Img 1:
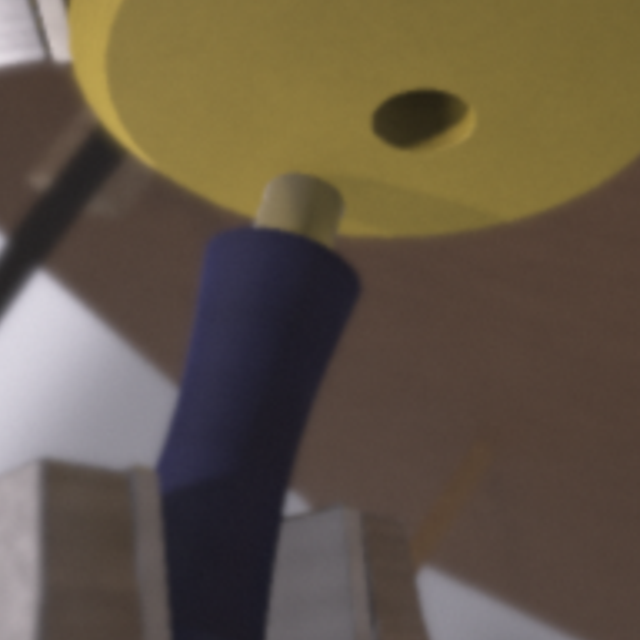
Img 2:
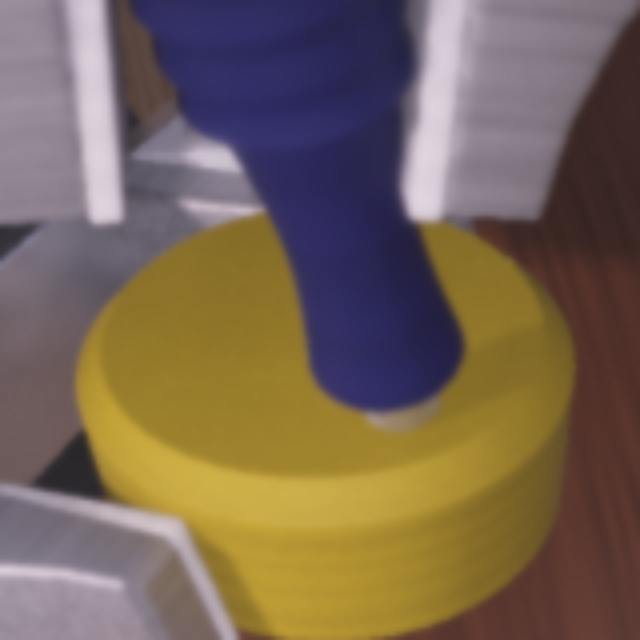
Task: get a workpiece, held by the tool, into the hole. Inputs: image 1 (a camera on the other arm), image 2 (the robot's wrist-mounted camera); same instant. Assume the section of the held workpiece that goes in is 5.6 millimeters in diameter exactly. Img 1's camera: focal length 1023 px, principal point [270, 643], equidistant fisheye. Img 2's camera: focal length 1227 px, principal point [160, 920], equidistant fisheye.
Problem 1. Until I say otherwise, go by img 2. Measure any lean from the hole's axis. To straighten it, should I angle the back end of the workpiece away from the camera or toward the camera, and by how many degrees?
Away from the camera, 12 degrees
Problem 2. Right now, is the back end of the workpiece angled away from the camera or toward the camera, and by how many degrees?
Toward the camera, 12 degrees
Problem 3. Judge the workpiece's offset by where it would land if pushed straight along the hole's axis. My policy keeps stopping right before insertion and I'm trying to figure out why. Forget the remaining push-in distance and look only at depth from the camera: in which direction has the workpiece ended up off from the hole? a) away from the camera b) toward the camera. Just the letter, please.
b
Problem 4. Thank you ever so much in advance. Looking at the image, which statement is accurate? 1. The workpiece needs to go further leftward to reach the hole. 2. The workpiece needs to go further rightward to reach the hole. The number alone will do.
1
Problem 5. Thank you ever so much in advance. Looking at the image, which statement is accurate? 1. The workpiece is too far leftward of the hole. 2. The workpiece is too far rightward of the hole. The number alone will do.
2
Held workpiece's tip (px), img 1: [306, 196]
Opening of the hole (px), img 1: [423, 121]
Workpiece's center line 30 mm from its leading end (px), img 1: [184, 610]
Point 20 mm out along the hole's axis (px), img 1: [444, 407]
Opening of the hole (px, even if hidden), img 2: [368, 323]
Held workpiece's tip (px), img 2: [401, 401]
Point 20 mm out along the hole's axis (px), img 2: [350, 104]
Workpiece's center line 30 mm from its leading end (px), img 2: [304, 93]
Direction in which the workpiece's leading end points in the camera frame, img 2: [0.32, 0.19, 0.93]
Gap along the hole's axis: 1 mm
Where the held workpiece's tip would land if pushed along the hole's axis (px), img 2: [401, 409]
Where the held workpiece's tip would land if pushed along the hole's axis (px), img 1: [306, 186]
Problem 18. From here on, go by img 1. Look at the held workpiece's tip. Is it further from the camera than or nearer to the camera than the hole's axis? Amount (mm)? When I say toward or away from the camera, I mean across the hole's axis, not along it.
Further, 7 mm
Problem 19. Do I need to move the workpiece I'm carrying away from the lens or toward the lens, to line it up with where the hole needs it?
I need to move it toward the lens.
